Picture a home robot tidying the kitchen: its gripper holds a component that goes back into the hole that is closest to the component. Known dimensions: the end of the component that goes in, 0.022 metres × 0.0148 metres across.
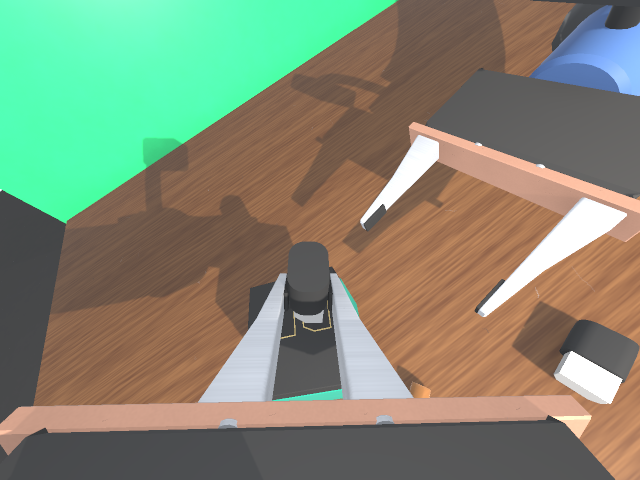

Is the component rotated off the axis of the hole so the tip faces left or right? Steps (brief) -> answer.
Tip at [308, 303]
30 mm back along its center line: [308, 274]
If it were straight, that would be at [285, 281]
The difference has a component of 21.3 px right
At about 2.02 px/mm, that's 21.3 / 2.02 = 10.5 mm
Its rear end leans asin(10.5 / 30) = 20° that way, so its tip points left
So: Left
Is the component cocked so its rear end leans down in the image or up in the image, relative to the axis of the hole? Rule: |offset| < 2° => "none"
Up
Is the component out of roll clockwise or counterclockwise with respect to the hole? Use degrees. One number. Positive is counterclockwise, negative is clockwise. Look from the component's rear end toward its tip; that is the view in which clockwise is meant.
-5
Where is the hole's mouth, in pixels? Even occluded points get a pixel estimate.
[315, 310]
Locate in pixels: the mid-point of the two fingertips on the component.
[308, 280]
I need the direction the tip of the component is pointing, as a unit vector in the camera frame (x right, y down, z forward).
[-0.04, 0.63, 0.77]
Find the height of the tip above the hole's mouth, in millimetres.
11.6 mm
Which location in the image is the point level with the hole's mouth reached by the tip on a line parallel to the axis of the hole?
[315, 310]
